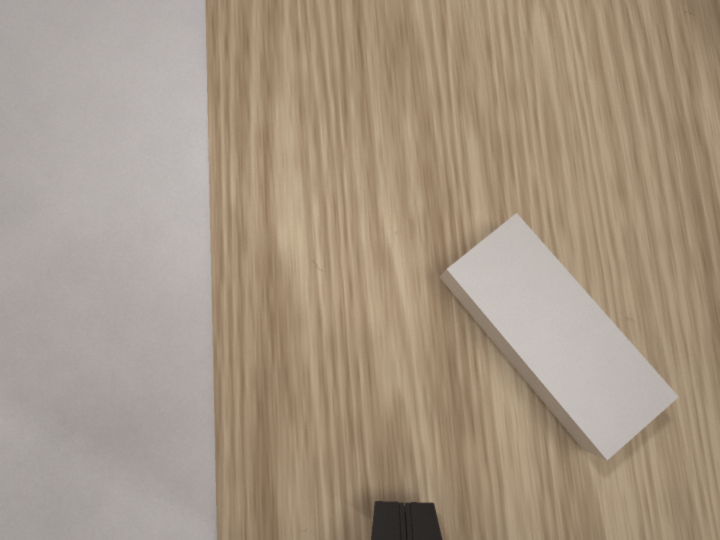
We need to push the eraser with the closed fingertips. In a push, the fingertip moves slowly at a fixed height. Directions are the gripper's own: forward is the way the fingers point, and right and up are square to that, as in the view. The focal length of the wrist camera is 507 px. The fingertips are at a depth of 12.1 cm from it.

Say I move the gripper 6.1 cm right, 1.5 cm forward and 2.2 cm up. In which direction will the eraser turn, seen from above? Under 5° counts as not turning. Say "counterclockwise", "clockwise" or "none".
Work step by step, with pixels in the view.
The push goes from [403, 517] to [652, 408].
In the view, it goes mostly right.
The center of mass is at [550, 332].
The push's line passes below the center of mass.
Pushing right, below the center of mass, turns it counterclockwise.
Answer: counterclockwise

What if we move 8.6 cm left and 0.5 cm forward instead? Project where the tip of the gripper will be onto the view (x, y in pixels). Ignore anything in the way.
[56, 489]

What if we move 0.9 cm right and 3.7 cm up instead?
[454, 394]
